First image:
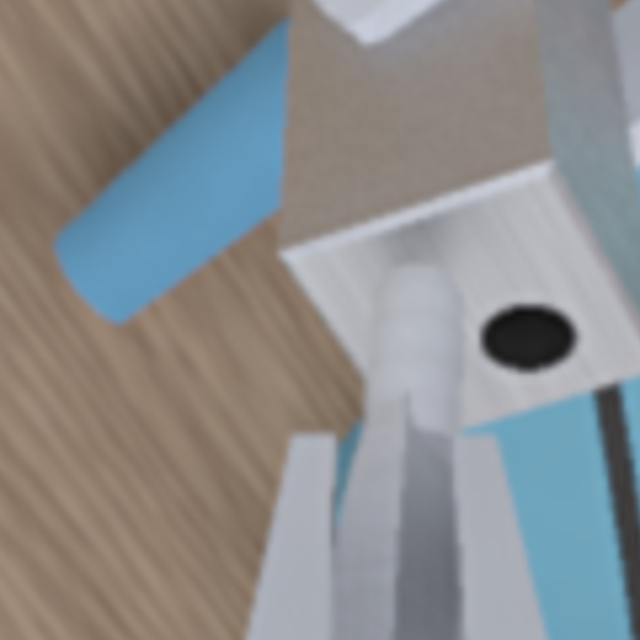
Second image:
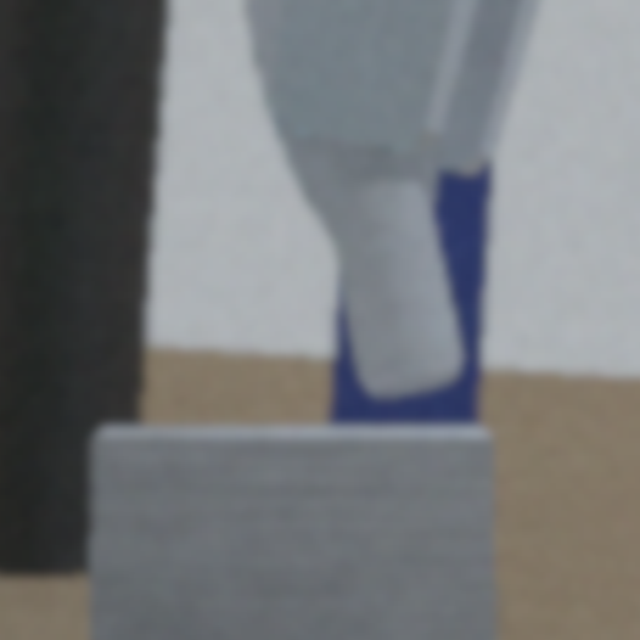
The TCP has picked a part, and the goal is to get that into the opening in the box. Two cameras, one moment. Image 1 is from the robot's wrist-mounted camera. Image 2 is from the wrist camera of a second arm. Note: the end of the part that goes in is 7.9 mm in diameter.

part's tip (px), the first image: x=418, y=285
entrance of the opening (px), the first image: x=528, y=338
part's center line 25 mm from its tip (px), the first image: x=405, y=579
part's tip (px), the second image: x=414, y=383
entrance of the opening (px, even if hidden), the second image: x=233, y=430
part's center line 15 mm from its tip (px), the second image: x=374, y=193
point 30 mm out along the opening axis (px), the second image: x=237, y=23
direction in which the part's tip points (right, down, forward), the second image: [0.19, 0.92, -0.35]
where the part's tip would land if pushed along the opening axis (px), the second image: x=414, y=432
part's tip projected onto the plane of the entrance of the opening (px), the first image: x=417, y=254

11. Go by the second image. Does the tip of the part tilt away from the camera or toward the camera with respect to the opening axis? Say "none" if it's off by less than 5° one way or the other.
toward

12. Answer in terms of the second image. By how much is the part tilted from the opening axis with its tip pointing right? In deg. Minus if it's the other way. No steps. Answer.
11

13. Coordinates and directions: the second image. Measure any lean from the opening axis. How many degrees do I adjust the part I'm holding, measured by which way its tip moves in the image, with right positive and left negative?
-11°

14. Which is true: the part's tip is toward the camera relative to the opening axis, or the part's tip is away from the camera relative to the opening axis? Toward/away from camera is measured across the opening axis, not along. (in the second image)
away

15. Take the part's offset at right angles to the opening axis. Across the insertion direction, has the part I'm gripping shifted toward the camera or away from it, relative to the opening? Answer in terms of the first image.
It has shifted toward the camera.

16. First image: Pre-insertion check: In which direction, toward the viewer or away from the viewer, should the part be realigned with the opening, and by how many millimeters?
Away from the viewer, 10.7 mm
